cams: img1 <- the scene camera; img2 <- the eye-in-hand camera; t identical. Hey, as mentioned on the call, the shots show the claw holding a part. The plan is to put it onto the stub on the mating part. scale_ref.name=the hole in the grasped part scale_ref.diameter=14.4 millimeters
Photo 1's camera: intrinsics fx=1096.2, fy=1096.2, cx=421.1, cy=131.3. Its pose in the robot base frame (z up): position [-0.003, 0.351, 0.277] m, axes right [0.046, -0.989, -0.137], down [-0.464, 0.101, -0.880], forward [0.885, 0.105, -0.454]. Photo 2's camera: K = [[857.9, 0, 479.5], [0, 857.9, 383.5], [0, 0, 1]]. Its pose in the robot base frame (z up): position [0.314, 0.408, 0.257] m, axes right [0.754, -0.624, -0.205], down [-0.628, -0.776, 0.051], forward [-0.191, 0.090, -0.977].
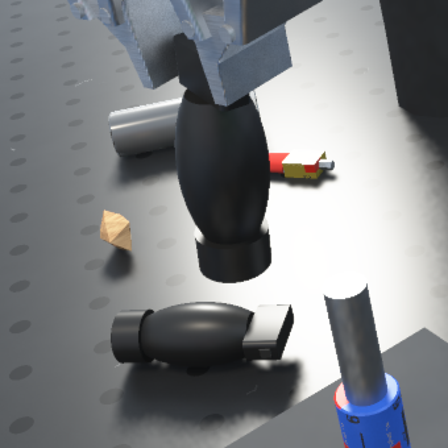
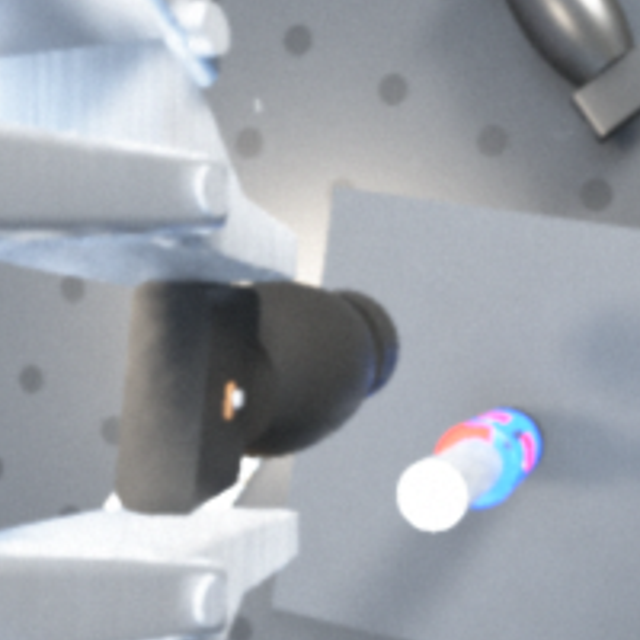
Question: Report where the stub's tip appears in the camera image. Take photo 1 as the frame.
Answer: (344, 285)

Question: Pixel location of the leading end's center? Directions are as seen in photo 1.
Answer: (236, 262)

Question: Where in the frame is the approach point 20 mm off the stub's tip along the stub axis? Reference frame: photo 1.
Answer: (332, 227)

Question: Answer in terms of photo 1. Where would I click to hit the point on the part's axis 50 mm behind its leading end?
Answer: (217, 113)

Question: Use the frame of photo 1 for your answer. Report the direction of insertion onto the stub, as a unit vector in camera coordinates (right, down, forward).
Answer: [0.14, 0.88, 0.45]

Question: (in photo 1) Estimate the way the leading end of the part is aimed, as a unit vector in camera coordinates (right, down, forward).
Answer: [0.03, 0.89, 0.46]

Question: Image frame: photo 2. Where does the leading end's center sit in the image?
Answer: (344, 346)

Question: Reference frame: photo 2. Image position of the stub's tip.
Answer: (432, 495)

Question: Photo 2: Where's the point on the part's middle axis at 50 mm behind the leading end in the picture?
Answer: (237, 379)

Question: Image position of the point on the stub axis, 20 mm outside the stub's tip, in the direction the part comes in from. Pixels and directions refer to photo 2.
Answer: (402, 515)

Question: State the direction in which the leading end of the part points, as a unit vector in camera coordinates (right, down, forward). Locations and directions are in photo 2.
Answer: [0.13, -0.13, 0.98]

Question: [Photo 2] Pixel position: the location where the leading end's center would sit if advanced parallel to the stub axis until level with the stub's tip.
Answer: (356, 346)

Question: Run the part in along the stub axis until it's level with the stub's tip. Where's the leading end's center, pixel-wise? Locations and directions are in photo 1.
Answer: (240, 281)

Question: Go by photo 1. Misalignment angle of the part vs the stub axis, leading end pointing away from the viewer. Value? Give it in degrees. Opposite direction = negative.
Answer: +1.5

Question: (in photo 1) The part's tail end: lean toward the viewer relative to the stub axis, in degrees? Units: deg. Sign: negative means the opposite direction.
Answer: +1.5

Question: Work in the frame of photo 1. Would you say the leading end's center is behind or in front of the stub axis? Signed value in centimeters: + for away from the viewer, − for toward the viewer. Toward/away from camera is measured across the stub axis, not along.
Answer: +1.6

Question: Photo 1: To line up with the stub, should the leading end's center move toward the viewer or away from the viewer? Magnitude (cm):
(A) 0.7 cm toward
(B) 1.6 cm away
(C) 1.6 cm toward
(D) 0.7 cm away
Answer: C

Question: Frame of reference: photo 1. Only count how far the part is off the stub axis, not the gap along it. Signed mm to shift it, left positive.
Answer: -29 mm

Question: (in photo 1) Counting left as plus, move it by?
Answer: -29 mm

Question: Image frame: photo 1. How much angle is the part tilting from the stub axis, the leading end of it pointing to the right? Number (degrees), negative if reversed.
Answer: -6.1

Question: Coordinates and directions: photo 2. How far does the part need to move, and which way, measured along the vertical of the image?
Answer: 33 mm toward the bottom

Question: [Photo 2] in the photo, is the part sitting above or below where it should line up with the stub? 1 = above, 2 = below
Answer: 1
